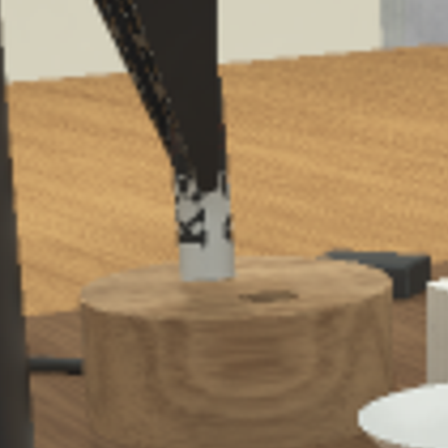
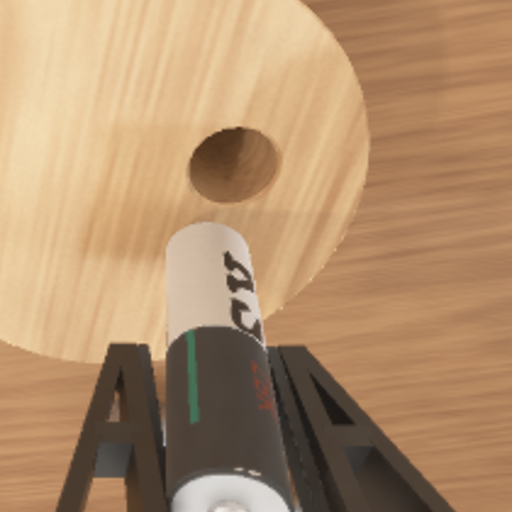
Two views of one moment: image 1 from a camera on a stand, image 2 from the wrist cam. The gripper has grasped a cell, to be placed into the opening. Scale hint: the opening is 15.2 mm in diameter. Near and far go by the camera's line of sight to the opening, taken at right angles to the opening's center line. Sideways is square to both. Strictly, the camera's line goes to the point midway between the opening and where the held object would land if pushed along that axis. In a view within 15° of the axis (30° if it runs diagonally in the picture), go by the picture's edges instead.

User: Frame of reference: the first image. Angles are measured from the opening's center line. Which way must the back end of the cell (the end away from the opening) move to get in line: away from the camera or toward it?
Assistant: Toward it

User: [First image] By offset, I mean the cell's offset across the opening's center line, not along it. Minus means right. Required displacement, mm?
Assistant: -15 mm
